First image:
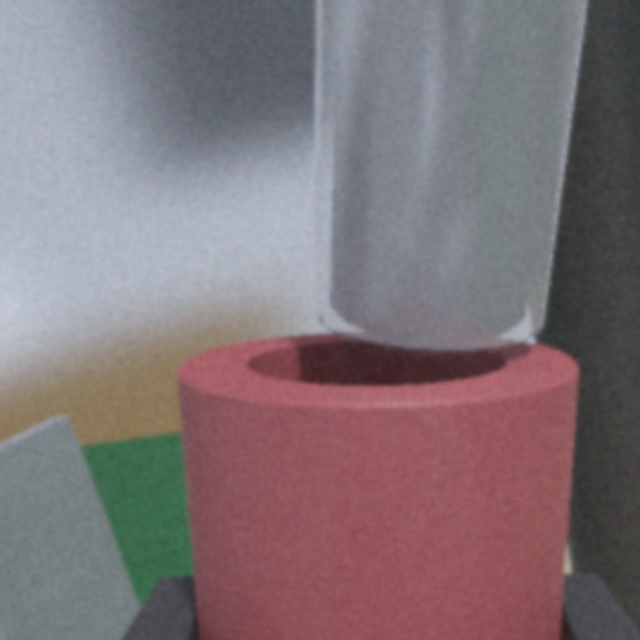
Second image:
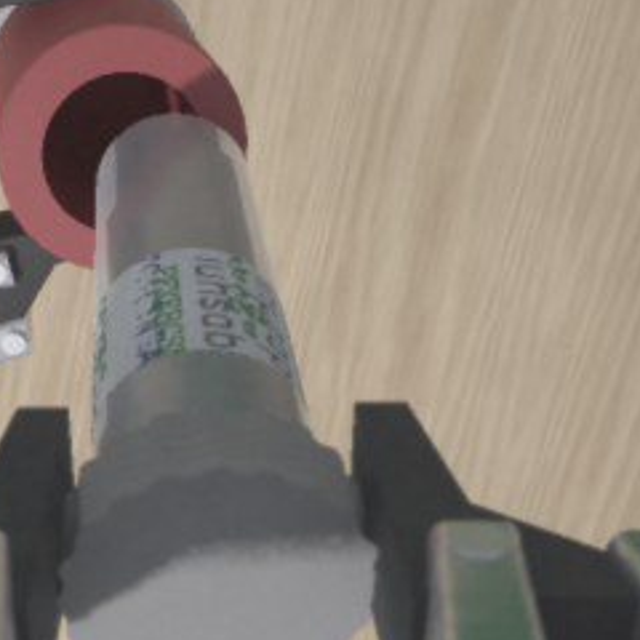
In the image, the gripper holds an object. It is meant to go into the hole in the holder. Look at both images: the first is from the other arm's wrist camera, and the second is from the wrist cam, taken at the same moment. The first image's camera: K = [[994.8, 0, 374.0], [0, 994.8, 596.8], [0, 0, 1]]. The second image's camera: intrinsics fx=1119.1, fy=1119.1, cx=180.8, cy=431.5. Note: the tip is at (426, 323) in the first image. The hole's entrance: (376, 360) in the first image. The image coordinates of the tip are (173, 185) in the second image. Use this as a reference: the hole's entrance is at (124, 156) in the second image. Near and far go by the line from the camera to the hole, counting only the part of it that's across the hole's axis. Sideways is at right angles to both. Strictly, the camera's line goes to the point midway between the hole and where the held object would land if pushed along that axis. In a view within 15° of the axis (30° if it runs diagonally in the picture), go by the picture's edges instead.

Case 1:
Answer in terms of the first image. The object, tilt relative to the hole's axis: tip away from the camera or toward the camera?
Away
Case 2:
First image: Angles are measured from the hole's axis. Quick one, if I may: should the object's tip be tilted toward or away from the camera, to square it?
Toward
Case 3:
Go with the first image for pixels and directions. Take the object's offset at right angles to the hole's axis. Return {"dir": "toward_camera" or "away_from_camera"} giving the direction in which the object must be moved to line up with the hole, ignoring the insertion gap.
{"dir": "toward_camera"}
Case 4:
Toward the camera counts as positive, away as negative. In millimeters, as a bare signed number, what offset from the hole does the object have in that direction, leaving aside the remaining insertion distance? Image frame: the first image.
-6.5
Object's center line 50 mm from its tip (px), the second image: (192, 360)
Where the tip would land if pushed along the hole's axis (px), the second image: (170, 179)
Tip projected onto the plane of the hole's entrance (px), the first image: (426, 349)
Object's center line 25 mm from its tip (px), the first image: (447, 47)
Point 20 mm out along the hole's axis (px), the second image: (145, 201)
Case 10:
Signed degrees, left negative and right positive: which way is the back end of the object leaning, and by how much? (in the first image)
+3.5°
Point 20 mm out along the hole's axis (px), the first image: (374, 136)
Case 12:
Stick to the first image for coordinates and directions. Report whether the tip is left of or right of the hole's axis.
Right
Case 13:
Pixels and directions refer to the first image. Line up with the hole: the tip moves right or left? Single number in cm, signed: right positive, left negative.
-0.50
